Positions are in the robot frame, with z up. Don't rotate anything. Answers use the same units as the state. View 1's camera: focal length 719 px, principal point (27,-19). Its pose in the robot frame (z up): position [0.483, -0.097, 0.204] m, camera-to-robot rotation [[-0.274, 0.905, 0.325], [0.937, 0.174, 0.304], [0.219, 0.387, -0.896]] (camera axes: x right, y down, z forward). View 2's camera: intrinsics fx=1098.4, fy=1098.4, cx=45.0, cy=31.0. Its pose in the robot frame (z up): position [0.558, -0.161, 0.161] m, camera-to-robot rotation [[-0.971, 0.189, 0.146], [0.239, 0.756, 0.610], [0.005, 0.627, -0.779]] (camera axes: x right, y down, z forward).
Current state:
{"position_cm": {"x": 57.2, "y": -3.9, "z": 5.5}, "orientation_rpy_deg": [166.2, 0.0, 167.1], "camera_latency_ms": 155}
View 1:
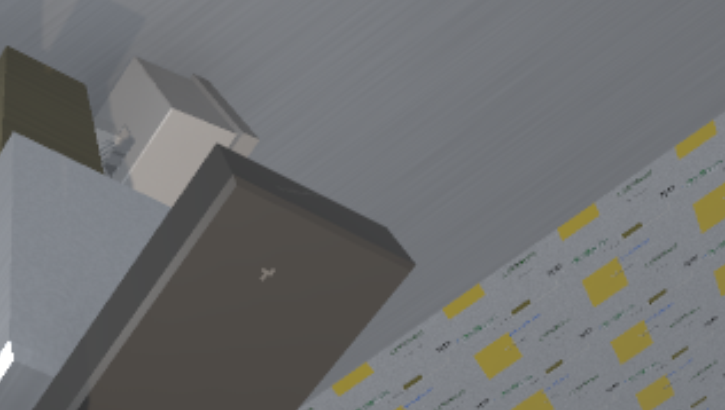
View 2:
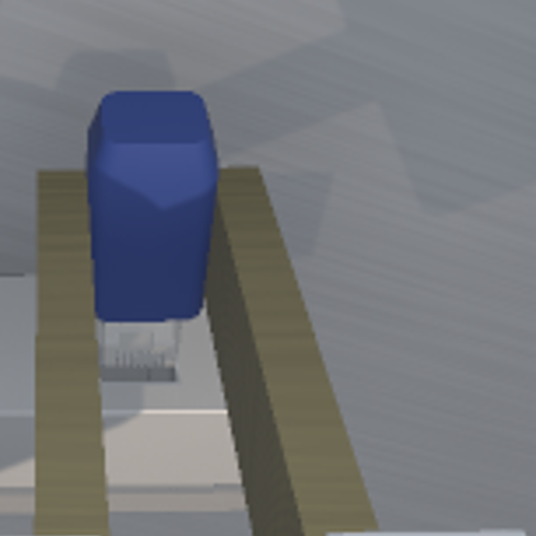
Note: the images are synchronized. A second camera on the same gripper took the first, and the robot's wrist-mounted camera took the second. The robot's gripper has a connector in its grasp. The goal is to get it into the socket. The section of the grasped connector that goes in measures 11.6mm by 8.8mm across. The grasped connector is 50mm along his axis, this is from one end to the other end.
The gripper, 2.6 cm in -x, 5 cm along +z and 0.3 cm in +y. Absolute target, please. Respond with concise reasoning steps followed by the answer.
Now at {"x": 57.2, "y": -3.9, "z": 5.5}
Move by {"x": -2.6, "y": 0.3, "z": 5.0}
x: 57.2 - 2.6 = 54.6
y: -3.9 + 0.3 = -3.6
z: 5.5 + 5.0 = 10.5
Answer: {"x": 54.6, "y": -3.6, "z": 10.5}

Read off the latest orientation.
[166.2, 0.0, 167.1]

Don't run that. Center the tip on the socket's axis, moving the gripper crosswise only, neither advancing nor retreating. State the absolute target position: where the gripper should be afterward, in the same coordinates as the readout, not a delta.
{"x": 57.2, "y": -3.9, "z": 5.5}
